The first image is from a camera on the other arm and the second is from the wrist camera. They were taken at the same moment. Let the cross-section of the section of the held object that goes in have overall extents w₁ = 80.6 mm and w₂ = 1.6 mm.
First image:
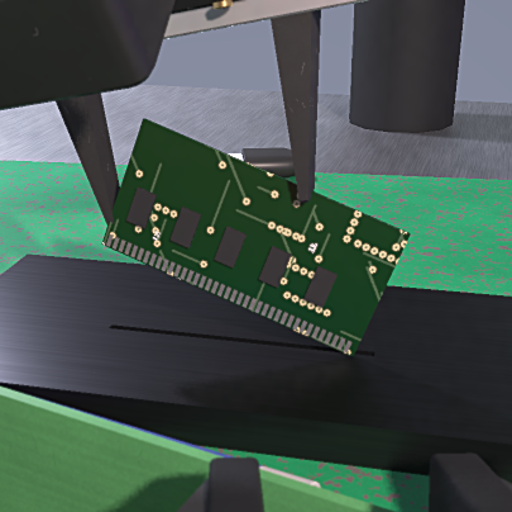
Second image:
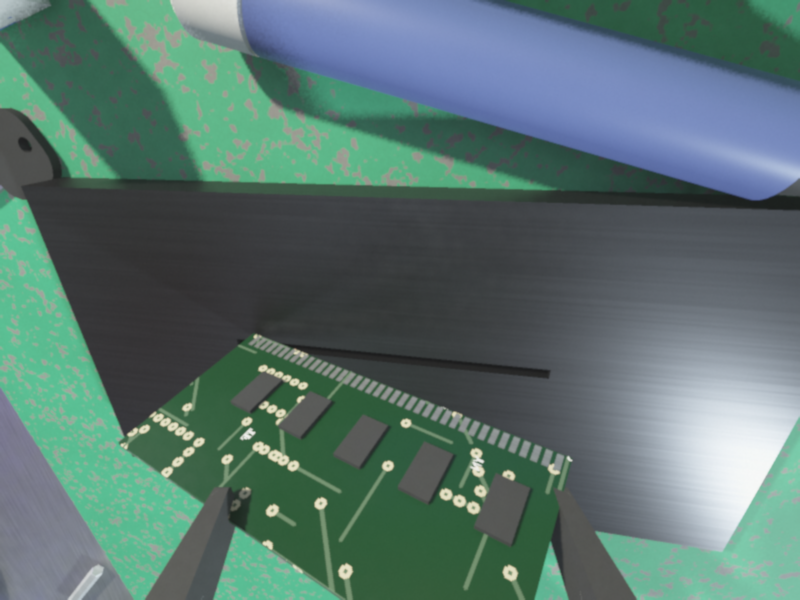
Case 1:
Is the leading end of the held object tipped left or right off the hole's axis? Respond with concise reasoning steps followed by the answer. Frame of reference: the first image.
Leading end at (226, 299)
30 mm back along its center line: (264, 203)
If it were straight, that would be at (225, 199)
The difference has a component of 39.3 px right
At about 3.6 px/mm, that's 39.3 / 3.6 = 10.9 mm
Its tail end leans asin(10.9 / 30) = 21° that way, so its leading end points left
So: left
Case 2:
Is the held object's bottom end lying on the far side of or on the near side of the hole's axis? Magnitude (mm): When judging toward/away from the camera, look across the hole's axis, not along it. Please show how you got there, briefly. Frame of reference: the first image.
The first image: leading end at (226, 299), hole at (238, 339)
The second image: leading end at (383, 385), hole at (383, 357)
Let g be the gap along the axis, d the offset away from the first image's camera, and s the offset to the right in the first image
s ≈ -3.4 mm
In the first image it looks 11.7 mm out along the axis: 0.9 g + 0.44 d = 11.7
In the second image it looks 2.2 mm across the axis (right is positive): 0.54 d - 0.84 s = 2.2
Solving: g = 13.6 mm, d = -1.2 mm
So: 1.2 mm to the near side
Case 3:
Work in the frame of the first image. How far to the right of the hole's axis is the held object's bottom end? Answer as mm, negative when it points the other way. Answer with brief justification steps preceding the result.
Leading end at (226, 299), hole at (238, 339)
Gap along the axis ≈ 13.6 mm
Pushed straight in, it lands at (226, 341)
Its miss has a component of 11.3 px left
Scale that way ≈ 3.34 px/mm
Offset = 11.3 / 3.34 = 3.4 mm
So: -3.4
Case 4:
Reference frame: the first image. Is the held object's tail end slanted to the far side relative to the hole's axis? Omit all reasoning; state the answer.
yes
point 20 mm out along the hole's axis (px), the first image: (237, 277)
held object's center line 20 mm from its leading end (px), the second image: (329, 455)
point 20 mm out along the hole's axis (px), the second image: (363, 409)
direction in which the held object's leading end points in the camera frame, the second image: [0.50, -0.54, 0.67]
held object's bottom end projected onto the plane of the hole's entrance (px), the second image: (394, 352)
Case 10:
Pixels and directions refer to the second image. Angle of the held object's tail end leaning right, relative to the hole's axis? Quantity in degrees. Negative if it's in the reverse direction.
-16
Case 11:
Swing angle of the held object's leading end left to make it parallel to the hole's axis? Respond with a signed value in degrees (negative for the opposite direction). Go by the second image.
+16
